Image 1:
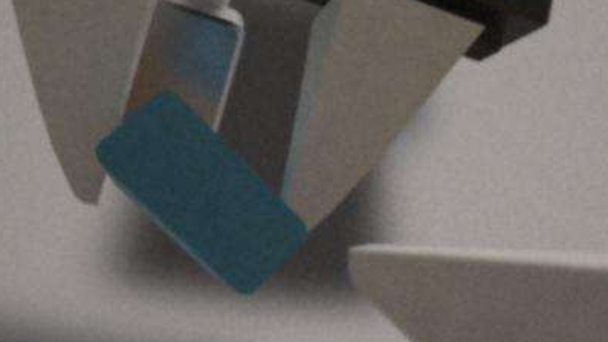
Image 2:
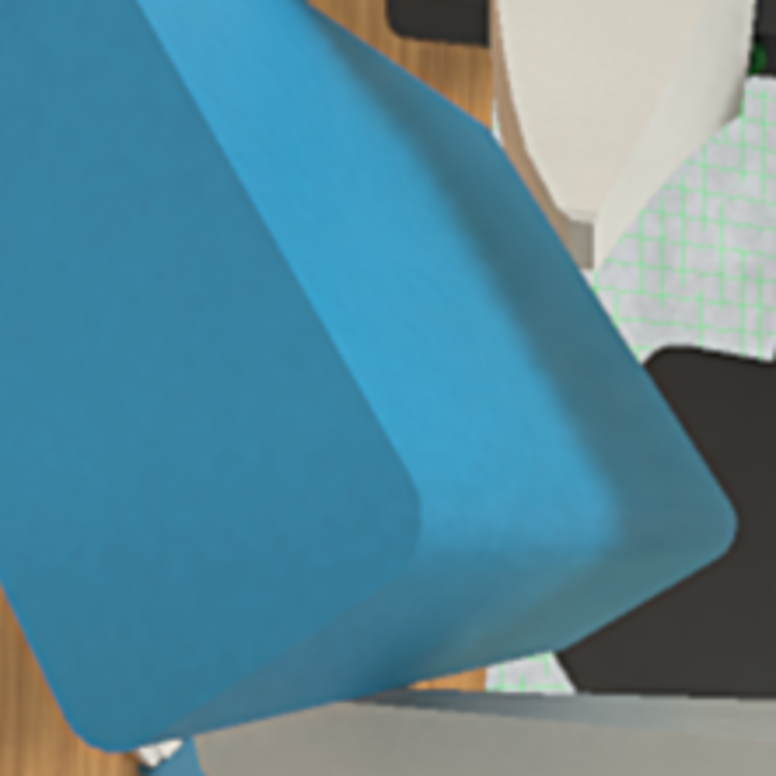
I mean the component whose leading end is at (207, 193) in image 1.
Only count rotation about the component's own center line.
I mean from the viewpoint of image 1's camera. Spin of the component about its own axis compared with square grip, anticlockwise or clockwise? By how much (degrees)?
32° clockwise

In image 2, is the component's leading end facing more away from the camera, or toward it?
away
